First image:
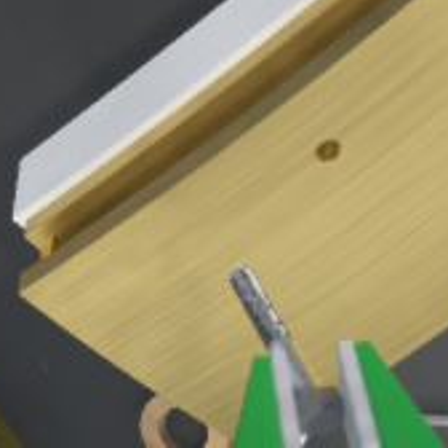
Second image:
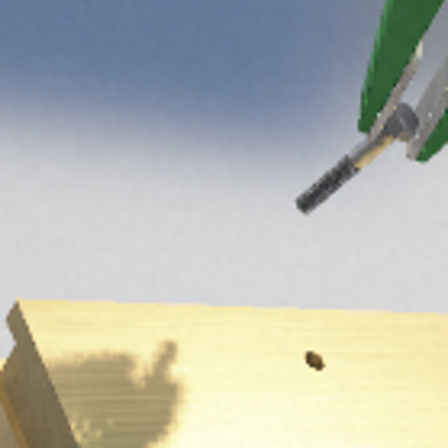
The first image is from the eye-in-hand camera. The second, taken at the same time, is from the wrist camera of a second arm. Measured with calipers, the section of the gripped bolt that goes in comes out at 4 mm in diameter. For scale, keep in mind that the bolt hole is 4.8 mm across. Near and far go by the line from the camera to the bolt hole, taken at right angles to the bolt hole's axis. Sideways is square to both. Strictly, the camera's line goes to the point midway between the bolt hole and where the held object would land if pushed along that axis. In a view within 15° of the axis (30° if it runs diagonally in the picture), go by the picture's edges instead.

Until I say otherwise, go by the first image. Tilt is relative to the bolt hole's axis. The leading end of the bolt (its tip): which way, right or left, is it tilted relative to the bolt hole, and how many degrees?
Left, 10°
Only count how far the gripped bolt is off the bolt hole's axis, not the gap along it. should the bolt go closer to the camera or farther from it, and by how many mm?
farther from the camera, 6 mm
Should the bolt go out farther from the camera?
Yes
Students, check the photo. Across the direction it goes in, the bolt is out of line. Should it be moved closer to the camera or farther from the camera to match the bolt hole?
Farther
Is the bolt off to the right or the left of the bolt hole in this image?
The left
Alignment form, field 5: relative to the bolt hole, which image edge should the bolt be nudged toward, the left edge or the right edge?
Right edge
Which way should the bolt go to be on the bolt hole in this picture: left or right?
right
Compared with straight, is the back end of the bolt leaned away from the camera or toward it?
Away from the camera
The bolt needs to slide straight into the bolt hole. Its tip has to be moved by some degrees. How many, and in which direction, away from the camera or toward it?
5 degrees, away from the camera.
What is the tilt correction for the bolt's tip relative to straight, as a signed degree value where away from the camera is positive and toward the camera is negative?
+5°
